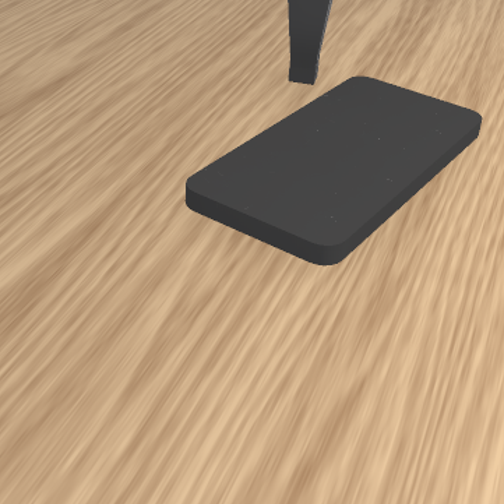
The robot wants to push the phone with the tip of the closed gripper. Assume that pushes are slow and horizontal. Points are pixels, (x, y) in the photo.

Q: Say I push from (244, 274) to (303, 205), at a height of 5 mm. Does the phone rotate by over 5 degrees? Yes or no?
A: No
